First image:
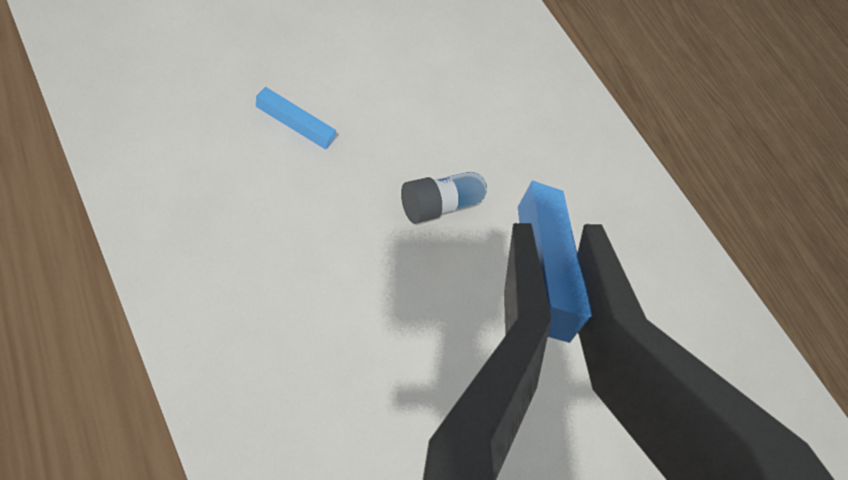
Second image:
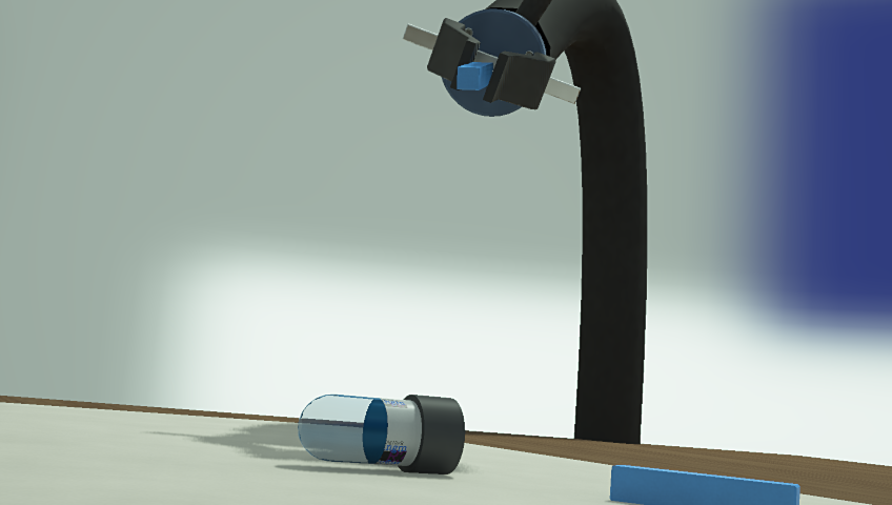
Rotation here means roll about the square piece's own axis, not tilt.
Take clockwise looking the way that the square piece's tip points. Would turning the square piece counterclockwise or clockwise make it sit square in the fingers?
Counterclockwise
